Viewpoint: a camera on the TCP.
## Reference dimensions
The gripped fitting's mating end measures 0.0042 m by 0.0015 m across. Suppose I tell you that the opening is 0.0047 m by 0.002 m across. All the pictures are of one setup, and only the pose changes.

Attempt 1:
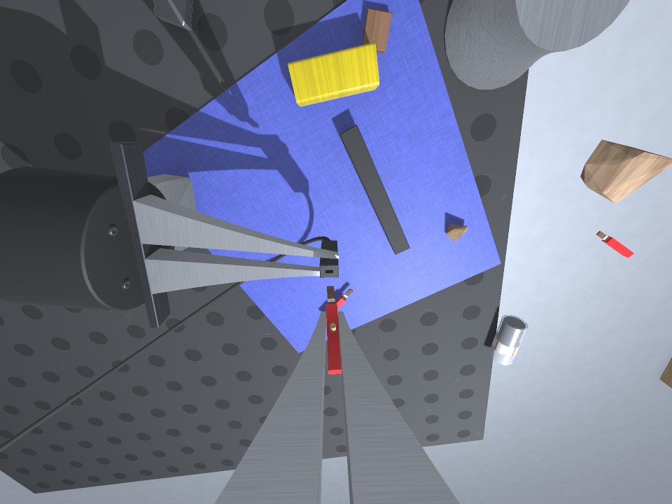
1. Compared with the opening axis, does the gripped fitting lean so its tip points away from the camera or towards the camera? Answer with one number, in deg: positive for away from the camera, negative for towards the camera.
-21
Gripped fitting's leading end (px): (330, 286)
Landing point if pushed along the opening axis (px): (330, 274)

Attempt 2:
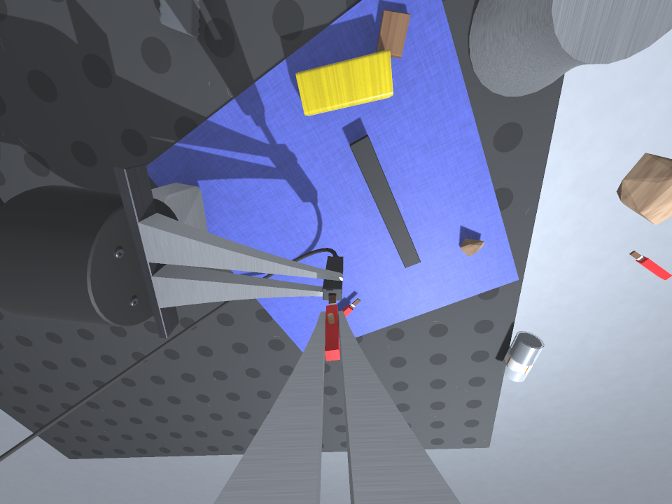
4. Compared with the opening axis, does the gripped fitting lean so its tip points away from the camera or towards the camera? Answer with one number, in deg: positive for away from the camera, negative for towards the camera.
+7
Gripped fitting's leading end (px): (332, 296)
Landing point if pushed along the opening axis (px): (332, 293)

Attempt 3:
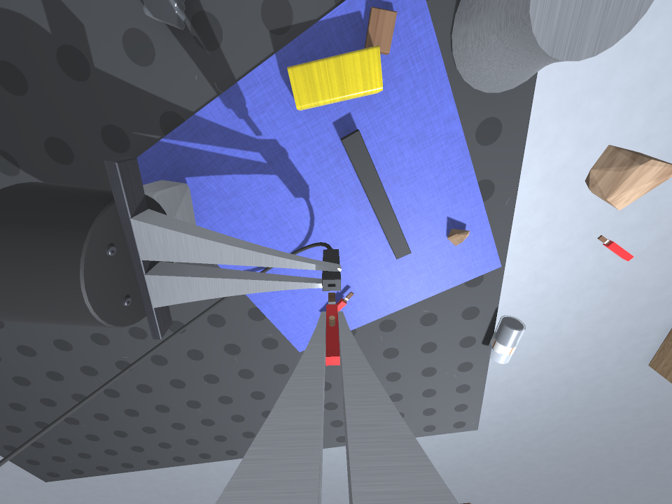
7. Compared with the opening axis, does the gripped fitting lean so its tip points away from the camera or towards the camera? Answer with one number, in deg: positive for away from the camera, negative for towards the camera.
0
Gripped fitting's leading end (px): (331, 293)
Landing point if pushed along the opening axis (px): (331, 285)
